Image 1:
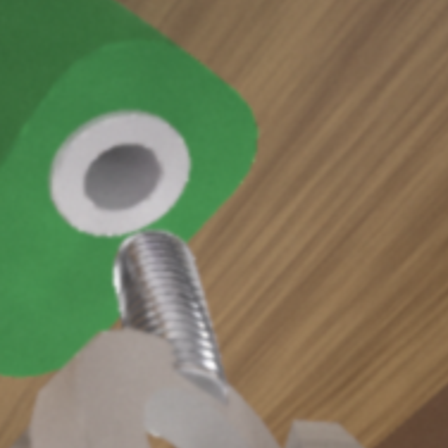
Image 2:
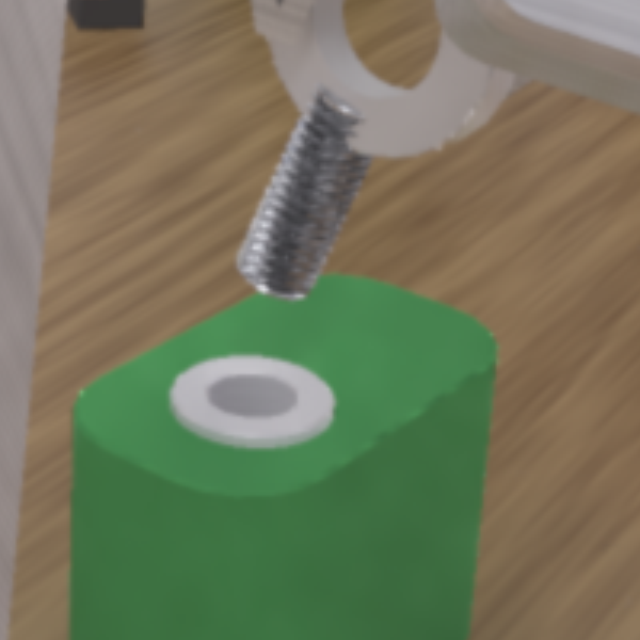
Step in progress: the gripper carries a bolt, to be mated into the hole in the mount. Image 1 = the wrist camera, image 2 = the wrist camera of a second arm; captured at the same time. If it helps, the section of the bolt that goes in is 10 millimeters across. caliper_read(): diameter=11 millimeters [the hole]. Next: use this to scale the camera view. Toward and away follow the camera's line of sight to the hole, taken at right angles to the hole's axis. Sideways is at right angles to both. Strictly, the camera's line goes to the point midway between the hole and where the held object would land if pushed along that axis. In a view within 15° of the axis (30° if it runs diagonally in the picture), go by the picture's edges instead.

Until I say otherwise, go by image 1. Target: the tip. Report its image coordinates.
[153, 261]

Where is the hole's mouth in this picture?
[123, 179]

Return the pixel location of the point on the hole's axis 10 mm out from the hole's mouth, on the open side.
[155, 219]

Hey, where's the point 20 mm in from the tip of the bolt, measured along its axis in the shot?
[173, 364]

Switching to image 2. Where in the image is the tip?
[273, 276]

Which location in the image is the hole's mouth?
[252, 393]

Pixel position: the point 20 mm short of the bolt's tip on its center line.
[335, 140]

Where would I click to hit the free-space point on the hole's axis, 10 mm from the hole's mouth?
[256, 319]

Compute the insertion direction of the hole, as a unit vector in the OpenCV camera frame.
[-0.03, 0.94, 0.34]

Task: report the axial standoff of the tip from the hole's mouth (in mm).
14.1

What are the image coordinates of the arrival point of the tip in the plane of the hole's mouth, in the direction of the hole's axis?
[267, 380]

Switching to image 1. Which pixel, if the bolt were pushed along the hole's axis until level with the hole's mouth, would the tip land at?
[110, 201]

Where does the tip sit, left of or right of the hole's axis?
Left

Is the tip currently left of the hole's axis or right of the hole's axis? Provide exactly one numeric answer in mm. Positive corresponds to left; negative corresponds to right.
3.3

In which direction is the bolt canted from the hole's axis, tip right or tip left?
Right

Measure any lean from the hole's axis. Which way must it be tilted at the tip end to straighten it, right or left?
left

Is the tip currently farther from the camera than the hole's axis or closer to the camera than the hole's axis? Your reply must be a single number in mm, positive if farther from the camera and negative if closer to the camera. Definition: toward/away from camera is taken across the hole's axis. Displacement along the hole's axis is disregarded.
1.9

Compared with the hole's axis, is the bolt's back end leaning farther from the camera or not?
No

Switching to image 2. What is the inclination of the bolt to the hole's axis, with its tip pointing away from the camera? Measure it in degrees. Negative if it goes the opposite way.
7

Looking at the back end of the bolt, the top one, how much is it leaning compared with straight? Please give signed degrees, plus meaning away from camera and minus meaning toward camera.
-7°
